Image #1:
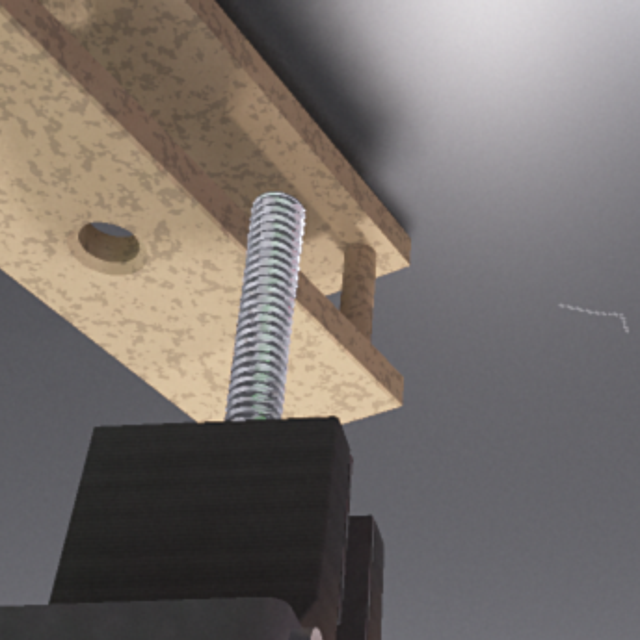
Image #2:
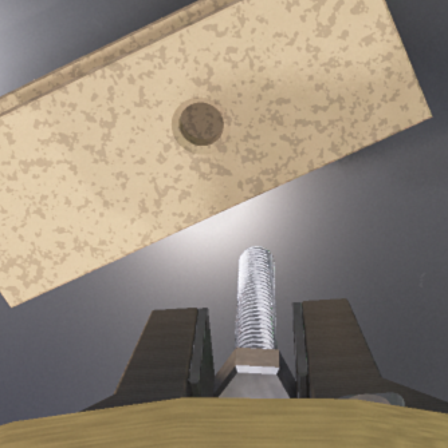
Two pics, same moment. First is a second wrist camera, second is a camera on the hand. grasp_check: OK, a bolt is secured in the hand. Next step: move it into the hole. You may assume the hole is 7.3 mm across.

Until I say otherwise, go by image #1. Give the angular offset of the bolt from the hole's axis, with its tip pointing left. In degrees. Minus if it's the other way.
0
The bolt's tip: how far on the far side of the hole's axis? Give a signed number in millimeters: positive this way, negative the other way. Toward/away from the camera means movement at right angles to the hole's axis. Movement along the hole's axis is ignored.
-16
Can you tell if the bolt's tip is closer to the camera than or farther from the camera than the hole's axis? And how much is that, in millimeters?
16 mm closer
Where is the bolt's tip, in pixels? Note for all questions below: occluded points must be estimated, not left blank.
(278, 208)
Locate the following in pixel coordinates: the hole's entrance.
(107, 249)
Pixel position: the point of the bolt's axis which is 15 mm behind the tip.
(266, 311)
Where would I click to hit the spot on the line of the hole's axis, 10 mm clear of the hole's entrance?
(94, 313)
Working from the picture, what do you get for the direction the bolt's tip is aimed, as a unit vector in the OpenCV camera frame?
[0.00, -0.88, 0.47]
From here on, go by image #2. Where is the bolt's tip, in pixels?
(256, 260)
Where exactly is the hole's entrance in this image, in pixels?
(201, 126)
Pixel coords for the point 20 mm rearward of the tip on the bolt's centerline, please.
(256, 314)
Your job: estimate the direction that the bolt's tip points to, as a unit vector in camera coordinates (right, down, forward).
[-0.07, -0.41, 0.91]
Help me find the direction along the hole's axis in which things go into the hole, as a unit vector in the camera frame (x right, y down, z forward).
[-0.07, -0.41, 0.91]
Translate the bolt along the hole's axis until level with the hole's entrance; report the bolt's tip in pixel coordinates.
(256, 255)
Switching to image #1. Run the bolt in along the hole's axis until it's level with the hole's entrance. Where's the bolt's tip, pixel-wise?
(280, 194)
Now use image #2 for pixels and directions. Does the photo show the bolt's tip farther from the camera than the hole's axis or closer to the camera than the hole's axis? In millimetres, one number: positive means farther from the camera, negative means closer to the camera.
22
